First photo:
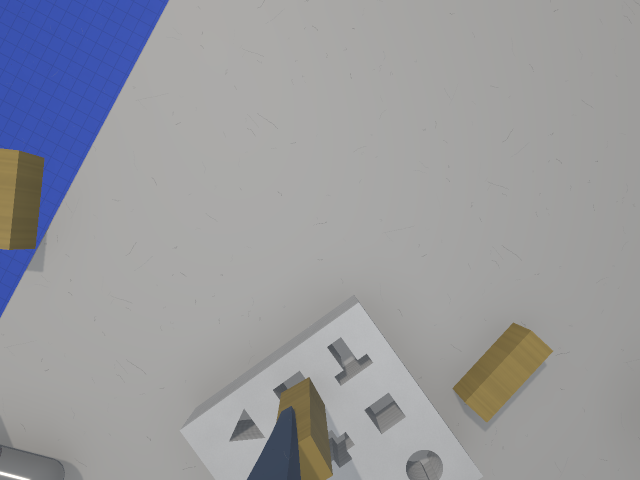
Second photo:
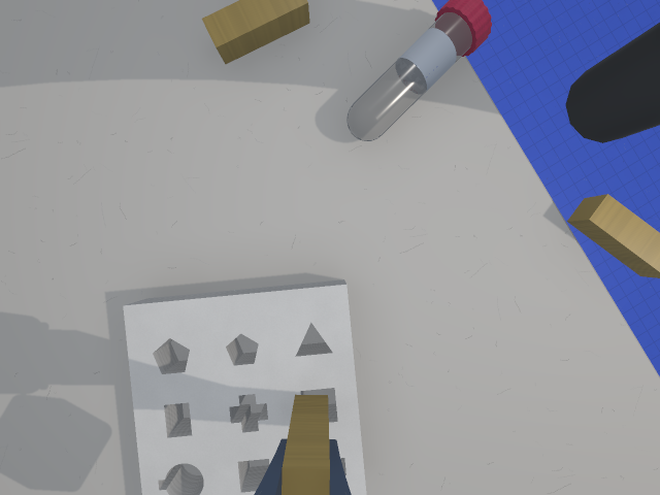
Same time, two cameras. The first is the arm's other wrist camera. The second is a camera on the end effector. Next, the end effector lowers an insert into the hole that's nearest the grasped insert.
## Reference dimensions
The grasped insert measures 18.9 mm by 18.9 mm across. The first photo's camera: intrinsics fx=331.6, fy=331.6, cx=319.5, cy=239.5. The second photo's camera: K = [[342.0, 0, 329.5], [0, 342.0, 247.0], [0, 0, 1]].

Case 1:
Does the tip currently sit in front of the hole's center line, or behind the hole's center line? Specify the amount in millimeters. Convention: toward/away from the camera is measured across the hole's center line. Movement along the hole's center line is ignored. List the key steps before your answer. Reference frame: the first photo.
The first photo: tip at (303, 398), hole at (295, 393)
The second photo: tip at (311, 410), hole at (319, 406)
Let g be the gap along the axis, d the offset away from the first photo's camera, and s the offset to the right in the first photo
s ≈ 4.6 mm
In the first photo it looks 2.2 mm out along the axis: 0.43 g + 0.9 d - 0.02 s = 2.2
In the second photo it looks 2.6 mm out along the axis: 0.43 g - 0.5 d + 0.75 s = 2.6
Solving: g = 0.6 mm, d = 2.2 mm
Answer: Behind, 2.2 mm
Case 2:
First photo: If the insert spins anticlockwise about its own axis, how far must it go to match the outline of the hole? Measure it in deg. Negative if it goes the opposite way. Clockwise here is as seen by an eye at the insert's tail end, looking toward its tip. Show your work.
Across its tip, its midline runs from (289, 406) to (317, 390)
Matched to the hole, that would run from (289, 408) to (316, 389)
So it's rolled about 7° clockwise
Answer: 7
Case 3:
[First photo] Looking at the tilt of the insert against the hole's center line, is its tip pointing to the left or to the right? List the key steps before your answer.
Tip at (303, 398)
50 mm back along its center line: (301, 451)
If it were straight, that would be at (298, 454)
The difference has a component of 3.2 px to the right
At about 2.27 px/mm, that's 3.2 / 2.27 = 1.4 mm
Its tail end leans asin(1.4 / 50) = 2° that way, so its tip points to the left
Answer: Left
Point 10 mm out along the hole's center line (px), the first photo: (294, 402)
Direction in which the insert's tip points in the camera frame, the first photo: [-0.04, 0.02, 1.00]
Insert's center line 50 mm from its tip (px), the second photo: (306, 472)
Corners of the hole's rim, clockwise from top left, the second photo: (300, 391), (334, 387), (337, 421), (303, 425)
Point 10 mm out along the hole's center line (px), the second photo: (318, 415)
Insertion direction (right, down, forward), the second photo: [-0.01, -0.01, 1.00]
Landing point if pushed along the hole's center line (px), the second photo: (311, 410)
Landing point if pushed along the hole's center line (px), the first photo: (303, 398)
